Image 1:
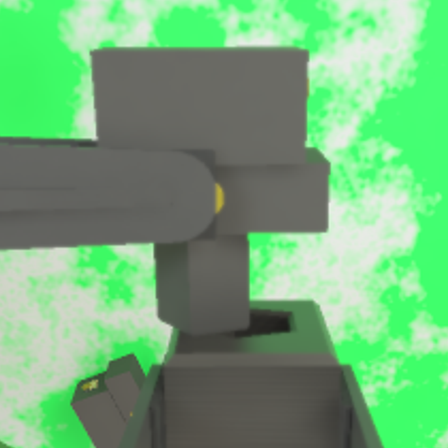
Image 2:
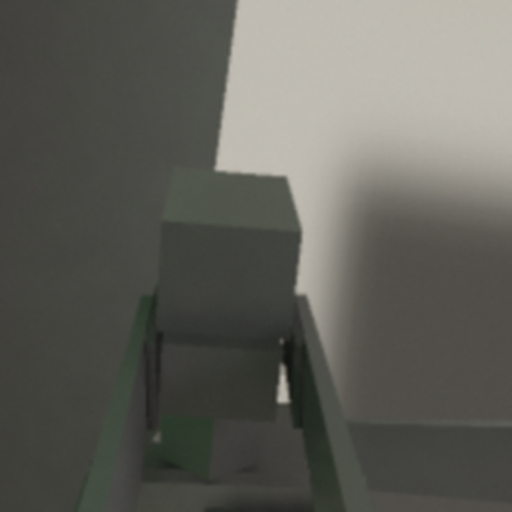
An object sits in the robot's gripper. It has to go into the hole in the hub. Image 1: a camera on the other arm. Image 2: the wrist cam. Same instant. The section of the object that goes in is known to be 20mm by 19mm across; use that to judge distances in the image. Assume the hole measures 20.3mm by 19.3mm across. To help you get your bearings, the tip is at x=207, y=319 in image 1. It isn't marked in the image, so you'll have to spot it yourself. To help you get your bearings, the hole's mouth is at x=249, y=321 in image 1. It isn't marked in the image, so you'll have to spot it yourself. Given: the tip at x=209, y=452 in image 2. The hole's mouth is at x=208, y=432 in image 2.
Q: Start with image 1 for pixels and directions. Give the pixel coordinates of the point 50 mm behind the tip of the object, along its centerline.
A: x=201, y=65
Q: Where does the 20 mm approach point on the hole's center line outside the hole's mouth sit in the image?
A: x=249, y=227
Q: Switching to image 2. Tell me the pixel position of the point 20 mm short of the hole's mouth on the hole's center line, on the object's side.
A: x=210, y=345
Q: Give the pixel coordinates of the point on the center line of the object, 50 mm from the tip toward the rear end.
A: x=230, y=211
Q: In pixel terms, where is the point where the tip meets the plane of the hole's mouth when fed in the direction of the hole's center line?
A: x=209, y=455
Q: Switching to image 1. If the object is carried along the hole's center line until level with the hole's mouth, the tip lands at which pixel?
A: x=207, y=322
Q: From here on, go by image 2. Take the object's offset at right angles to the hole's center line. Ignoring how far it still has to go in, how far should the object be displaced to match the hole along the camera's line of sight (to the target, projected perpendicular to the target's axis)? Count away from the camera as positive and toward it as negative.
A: +8.9 mm
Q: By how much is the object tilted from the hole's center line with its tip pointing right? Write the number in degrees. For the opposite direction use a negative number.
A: -2.9
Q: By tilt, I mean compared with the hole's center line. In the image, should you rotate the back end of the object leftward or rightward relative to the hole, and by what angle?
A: Leftward, 2.9°
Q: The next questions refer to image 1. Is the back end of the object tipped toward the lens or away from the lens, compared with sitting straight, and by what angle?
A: Toward the lens, 2.9°
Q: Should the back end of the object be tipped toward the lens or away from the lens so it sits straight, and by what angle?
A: Away from the lens, 2.9°
